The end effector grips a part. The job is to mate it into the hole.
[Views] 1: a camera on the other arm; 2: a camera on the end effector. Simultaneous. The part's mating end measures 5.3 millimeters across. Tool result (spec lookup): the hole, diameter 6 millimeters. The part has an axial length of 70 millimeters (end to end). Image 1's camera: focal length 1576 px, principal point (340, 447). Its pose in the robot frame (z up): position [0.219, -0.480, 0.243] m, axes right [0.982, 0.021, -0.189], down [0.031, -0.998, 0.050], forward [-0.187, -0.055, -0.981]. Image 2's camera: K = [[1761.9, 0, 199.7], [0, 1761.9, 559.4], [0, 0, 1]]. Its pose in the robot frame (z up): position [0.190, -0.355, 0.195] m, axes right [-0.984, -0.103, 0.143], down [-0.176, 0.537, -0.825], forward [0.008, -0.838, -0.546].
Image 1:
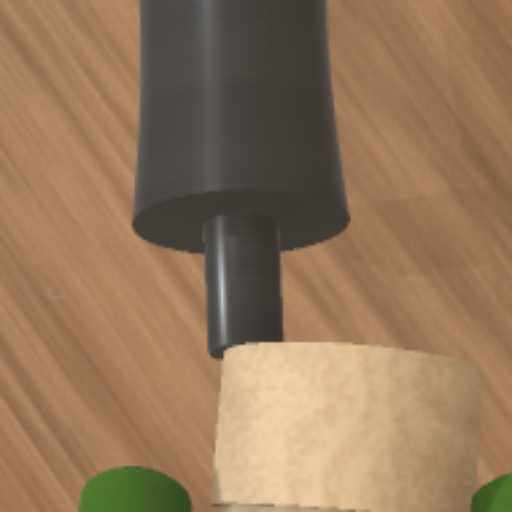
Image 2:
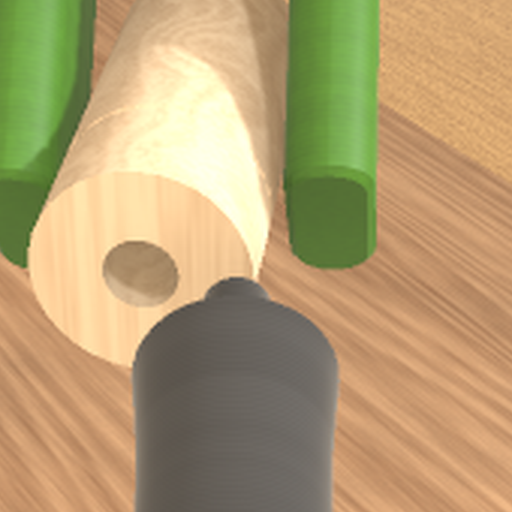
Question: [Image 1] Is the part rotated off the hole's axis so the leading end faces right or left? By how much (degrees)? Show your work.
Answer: Leading end at (246, 353)
20 mm back along its center line: (236, 78)
If it were straight, that would be at (269, 72)
The difference has a component of 34.0 px left
At about 14.19 px/mm, that's 34.0 / 14.19 = 2.4 mm
Its tail end leans asin(2.4 / 20) = 7° that way, so its leading end points right
Final answer: 7 degrees right
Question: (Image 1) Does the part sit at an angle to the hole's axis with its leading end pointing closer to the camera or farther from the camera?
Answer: closer
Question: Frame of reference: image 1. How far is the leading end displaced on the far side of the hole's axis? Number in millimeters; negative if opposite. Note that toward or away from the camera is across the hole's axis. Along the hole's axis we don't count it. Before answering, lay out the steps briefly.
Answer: Image 1: leading end at (246, 353), hole at (353, 364)
Image 2: leading end at (236, 303), hole at (140, 274)
Let g be the gap along the axis, d the offset away from image 1's camera, and s the offset to the right in image 1
s ≈ -7.4 mm
In image 1 it looks 0.2 mm out along the axis: 0.99 g - 0.14 d = 0.2
In image 2 it looks -0.3 mm out along the axis: 0.55 g + 0.77 d + 0.32 s = -0.3
Solving: g = 0.5 mm, d = 2.3 mm
Final answer: 2.3
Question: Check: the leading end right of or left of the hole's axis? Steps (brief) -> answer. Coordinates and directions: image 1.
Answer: Leading end at (246, 353), hole at (353, 364)
Gap along the axis ≈ 0.5 mm
Pushed straight in, it lands at (245, 360)
Its miss has a component of 107.9 px left
Scale that way ≈ 14.64 px/mm
Offset = 107.9 / 14.64 = 7.4 mm
Final answer: left
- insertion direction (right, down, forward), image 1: [-0.08, 0.99, -0.09]
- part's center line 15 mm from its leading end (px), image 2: (234, 431)
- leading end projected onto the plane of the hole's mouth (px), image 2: (237, 300)
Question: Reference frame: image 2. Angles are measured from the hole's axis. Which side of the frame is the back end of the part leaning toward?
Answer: Right
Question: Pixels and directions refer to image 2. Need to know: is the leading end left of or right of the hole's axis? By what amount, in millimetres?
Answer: 7.7 mm right
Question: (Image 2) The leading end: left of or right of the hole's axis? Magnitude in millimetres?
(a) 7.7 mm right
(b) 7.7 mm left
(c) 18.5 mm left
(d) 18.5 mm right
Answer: a
